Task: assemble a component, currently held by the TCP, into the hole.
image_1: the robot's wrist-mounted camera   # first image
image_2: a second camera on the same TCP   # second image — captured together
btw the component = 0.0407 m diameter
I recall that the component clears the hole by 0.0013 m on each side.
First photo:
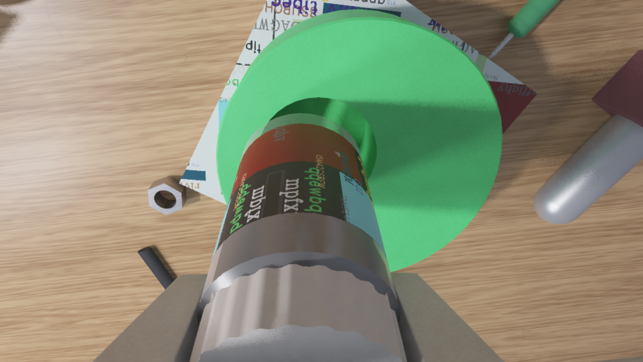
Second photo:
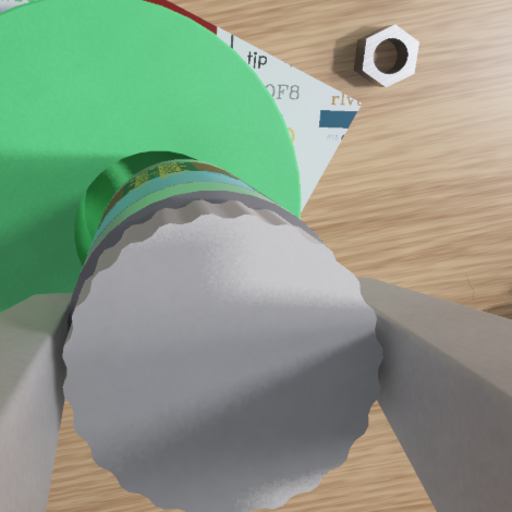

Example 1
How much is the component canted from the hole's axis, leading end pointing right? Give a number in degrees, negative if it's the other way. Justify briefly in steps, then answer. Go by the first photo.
Leading end at [302, 166]
50 mm back along its center line: [300, 275]
If it were straight, that would be at [301, 263]
The difference has a component of 2.2 px left
At about 4.35 px/mm, that's 2.2 / 4.35 = 0.5 mm
Its rear end leans asin(0.5 / 50) = 1° that way, so its leading end points right
Answer: 1
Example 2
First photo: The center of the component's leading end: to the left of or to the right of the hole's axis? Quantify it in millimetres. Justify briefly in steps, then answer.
Leading end at [302, 166], hole at [317, 155]
Gap along the axis ≈ 8.7 mm
Pushed straight in, it lands at [302, 155]
Its miss has a component of 15.6 px left
Scale that way ≈ 2.74 px/mm
Offset = 15.6 / 2.74 = 5.7 mm
Answer: Left, 5.7 mm
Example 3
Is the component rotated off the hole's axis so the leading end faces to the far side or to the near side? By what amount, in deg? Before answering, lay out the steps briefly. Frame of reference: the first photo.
Leading end at [302, 166]
50 mm back along its center line: [300, 275]
If it were straight, that would be at [301, 263]
The difference has a component of 12.3 px to the far side
At about 3.33 px/mm, that's 12.3 / 3.33 = 3.7 mm
Its rear end leans asin(3.7 / 50) = 4° that way, so its leading end points to the near side
Answer: Near side, 4 degrees
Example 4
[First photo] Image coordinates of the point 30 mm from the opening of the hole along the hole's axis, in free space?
[321, 198]
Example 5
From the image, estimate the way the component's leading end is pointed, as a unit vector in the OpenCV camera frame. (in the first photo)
[-0.03, -0.54, 0.84]
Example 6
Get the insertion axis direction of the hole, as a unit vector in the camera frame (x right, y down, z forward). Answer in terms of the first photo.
[-0.04, -0.48, 0.88]
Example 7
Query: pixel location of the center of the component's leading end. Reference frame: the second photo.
[182, 242]
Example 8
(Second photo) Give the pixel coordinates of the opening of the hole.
[158, 234]
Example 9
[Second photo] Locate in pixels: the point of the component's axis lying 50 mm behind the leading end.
[201, 303]
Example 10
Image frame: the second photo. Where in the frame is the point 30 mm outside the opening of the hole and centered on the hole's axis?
[161, 271]
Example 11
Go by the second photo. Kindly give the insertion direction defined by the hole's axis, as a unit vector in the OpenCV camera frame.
[-0.02, -0.24, 0.97]
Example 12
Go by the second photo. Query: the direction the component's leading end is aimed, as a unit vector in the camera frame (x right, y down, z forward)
[-0.03, -0.16, 0.99]
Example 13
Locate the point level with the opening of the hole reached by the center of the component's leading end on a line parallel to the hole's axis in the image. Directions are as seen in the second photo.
[180, 232]
